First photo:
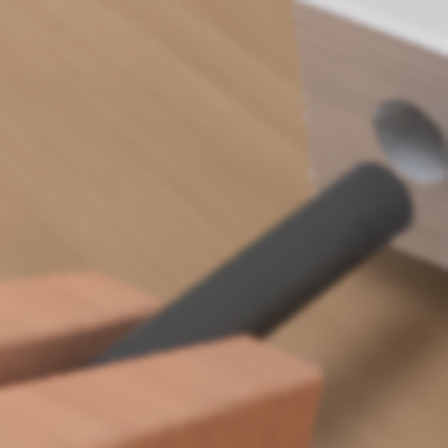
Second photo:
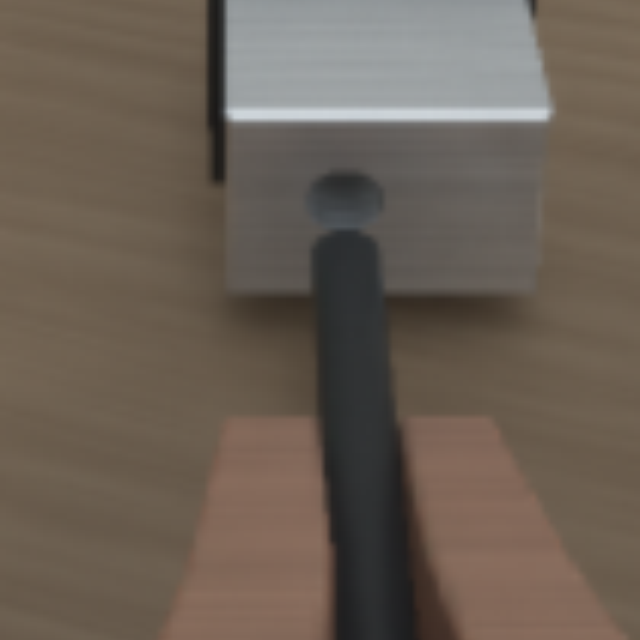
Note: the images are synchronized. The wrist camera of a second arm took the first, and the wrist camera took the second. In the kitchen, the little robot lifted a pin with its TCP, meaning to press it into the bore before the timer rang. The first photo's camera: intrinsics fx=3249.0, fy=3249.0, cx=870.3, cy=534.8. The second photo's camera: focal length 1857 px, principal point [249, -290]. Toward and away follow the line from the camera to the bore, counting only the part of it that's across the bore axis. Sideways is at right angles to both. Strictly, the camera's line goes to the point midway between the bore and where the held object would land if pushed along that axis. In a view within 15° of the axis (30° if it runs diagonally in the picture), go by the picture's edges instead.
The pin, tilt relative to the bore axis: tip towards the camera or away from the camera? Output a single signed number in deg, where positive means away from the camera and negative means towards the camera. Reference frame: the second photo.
3
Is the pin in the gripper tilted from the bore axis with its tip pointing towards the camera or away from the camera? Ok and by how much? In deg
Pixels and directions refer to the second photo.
away, 3 degrees
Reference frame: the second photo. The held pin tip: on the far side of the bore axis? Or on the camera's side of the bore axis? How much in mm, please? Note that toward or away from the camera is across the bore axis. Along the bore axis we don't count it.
far side, 2.9 mm
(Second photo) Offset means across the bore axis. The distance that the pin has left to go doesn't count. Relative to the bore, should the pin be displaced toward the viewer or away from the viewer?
Toward the viewer
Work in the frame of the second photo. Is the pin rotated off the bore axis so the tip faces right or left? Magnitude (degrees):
0 degrees
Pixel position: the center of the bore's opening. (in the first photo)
[411, 140]
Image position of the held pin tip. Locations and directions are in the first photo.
[386, 193]
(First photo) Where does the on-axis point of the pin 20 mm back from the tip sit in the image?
[215, 322]
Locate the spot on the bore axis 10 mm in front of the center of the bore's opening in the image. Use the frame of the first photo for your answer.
[329, 207]
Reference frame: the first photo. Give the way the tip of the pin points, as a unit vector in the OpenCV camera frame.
[0.51, -0.53, 0.68]
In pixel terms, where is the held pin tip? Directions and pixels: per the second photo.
[345, 251]
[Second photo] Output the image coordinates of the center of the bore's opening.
[344, 201]
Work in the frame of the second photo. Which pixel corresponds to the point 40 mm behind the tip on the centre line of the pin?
[373, 626]
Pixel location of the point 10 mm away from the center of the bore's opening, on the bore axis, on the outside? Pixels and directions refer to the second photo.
[350, 279]
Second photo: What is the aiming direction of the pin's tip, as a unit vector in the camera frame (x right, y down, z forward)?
[0.00, -0.40, 0.92]
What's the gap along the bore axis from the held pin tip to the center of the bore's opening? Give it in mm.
3.3 mm
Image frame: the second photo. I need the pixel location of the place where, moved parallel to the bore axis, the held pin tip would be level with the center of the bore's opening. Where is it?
[343, 226]
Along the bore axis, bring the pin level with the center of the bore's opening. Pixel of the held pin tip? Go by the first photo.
[413, 172]
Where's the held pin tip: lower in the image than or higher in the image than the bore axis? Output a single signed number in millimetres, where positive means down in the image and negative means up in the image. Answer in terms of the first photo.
1.9
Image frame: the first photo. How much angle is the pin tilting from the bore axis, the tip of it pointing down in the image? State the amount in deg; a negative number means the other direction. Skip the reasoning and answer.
2
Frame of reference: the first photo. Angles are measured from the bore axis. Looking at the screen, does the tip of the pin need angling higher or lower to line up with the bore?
Higher
